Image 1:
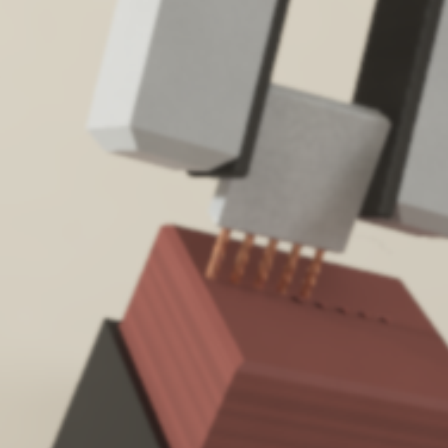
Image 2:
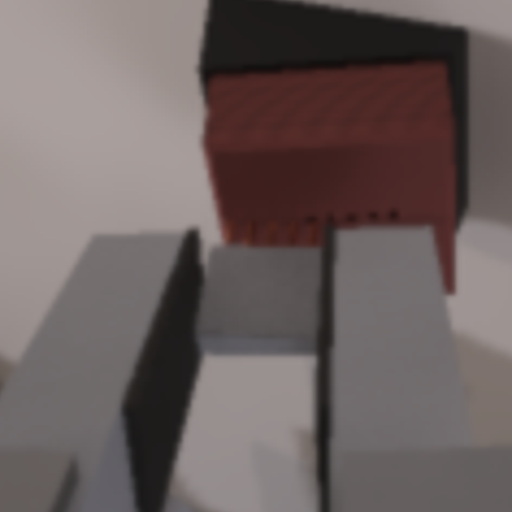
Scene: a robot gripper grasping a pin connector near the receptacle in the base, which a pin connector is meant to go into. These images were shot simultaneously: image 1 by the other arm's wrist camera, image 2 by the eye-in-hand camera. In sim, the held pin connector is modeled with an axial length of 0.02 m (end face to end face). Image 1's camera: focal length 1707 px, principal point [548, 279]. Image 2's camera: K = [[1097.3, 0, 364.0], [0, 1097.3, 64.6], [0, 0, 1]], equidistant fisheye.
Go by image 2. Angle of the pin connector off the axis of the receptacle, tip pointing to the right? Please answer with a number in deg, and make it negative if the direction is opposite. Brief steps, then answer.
Tip at [273, 224]
20 mm back along its center line: [258, 344]
If it were straight, that would be at [267, 354]
The difference has a component of 8.2 px to the left
At about 9.14 px/mm, that's 8.2 / 9.14 = 0.9 mm
Its tail end leans asin(0.9 / 20) = 3° that way, so its tip points to the right
Answer: 3
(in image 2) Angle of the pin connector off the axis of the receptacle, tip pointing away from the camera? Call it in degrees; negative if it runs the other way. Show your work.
If it were straight, the pin connector would be seen about 46° from end-on
It's seen about 41° from end-on
Its tail end leans 46 - 41 = 5° nearer to the camera, so its tip points further from the camera
Answer: 5
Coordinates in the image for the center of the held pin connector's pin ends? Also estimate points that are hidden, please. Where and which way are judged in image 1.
[258, 286]
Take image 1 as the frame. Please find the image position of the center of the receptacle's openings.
[341, 309]
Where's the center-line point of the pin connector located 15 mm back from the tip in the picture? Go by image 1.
[305, 150]
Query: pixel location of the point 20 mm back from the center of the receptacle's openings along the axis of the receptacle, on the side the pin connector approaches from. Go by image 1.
[418, 140]
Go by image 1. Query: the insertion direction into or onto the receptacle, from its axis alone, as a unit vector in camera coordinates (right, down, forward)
[-0.42, 0.86, 0.30]
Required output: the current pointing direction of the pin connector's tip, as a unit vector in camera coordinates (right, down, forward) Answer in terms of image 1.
[-0.35, 0.90, 0.25]
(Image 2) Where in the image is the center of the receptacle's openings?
[352, 218]
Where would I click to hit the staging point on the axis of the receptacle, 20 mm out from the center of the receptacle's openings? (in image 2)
[355, 347]
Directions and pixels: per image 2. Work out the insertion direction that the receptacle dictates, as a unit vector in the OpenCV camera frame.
[-0.03, -0.61, 0.79]
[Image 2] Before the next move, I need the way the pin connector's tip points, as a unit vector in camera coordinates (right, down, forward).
[0.01, -0.54, 0.84]
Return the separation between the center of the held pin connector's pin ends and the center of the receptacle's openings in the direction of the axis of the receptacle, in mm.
0.4
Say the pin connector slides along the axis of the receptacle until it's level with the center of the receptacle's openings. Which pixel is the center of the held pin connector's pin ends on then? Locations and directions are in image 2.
[273, 222]
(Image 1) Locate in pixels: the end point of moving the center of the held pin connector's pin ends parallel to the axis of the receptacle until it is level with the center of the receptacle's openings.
[256, 290]
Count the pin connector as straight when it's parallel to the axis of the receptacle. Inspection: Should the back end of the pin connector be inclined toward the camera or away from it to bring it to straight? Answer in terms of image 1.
The back end should be inclined 4° toward the camera.
